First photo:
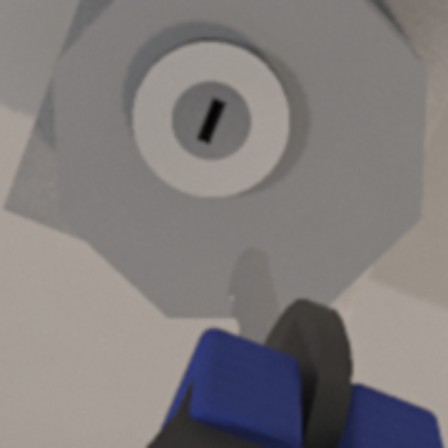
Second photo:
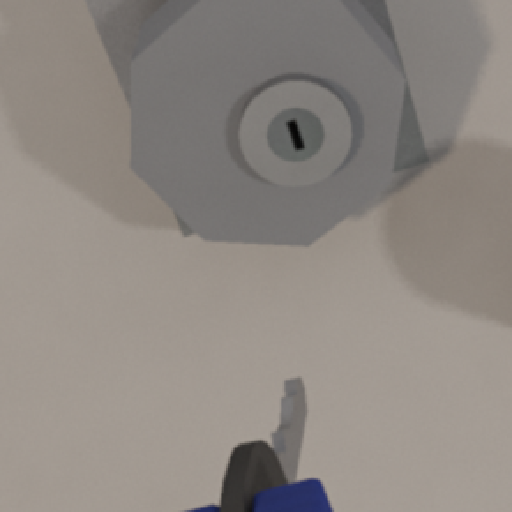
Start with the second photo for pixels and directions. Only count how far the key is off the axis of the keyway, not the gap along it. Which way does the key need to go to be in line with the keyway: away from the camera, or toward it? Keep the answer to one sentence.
It needs to go toward the camera.

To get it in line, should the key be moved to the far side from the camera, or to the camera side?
To the camera side, 5 mm.

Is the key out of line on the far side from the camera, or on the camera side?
On the far side from the camera, 5 mm.

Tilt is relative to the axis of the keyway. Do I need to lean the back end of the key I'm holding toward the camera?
No.

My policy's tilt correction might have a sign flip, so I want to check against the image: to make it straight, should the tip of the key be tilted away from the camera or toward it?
The tip should be tilted toward the camera.

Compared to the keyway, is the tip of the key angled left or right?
Right.

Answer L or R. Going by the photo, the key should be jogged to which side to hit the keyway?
R

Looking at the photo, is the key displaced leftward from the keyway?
Yes
